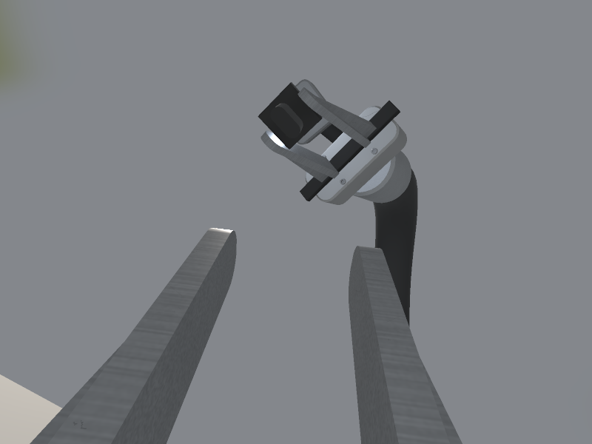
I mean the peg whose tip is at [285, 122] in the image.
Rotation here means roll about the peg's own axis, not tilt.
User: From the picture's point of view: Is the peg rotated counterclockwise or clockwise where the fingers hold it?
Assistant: Clockwise
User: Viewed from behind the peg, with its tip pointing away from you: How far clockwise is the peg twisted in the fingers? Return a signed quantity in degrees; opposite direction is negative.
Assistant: -4
